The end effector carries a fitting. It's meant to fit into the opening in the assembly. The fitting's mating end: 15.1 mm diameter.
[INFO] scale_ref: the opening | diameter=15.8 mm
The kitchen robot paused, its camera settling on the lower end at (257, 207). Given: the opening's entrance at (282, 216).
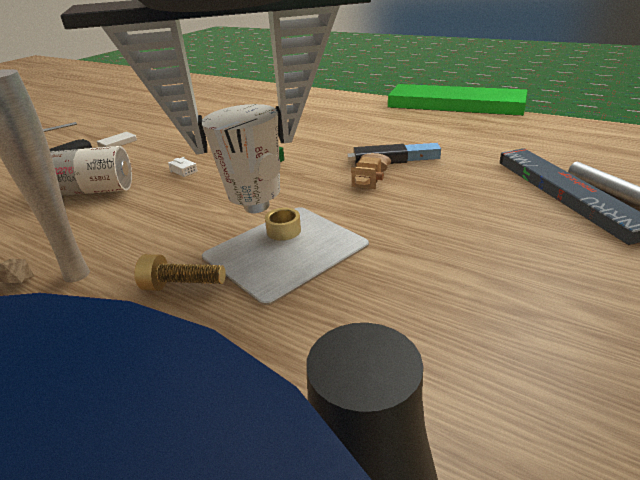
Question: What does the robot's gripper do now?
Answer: Swing the fitting's top 2° right, pivoting on its lower end. Shift the fitting 14 mm right. Then push it straight in.
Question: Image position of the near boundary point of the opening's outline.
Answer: (283, 222)
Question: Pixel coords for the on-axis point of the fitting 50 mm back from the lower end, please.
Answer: (241, 125)
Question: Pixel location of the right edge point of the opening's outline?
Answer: (295, 214)
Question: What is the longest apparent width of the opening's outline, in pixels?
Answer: 26 px
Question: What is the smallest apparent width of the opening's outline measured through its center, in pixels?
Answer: 13 px
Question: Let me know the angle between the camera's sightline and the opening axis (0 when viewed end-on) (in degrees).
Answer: 61°
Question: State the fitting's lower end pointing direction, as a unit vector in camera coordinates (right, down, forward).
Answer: [0.09, 0.83, 0.54]
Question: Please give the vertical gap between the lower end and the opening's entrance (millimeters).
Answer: 8 mm
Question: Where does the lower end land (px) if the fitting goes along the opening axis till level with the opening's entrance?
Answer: (258, 219)
